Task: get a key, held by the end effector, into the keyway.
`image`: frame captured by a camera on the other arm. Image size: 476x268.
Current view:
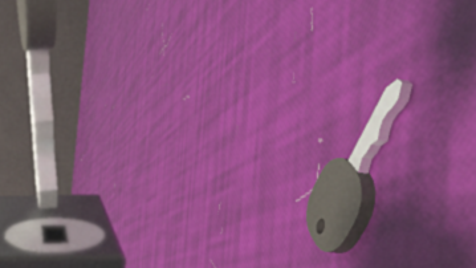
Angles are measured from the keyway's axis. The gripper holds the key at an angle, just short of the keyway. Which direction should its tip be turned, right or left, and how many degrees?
Left, 3 degrees

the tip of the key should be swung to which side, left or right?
left

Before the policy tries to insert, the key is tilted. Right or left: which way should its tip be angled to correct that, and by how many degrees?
Left, 3 degrees

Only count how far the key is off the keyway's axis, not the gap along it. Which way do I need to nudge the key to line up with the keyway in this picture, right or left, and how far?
Right, 1 mm

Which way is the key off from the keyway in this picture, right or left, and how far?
Left, 1 mm

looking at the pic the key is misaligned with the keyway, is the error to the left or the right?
to the left

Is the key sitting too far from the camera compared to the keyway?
Yes
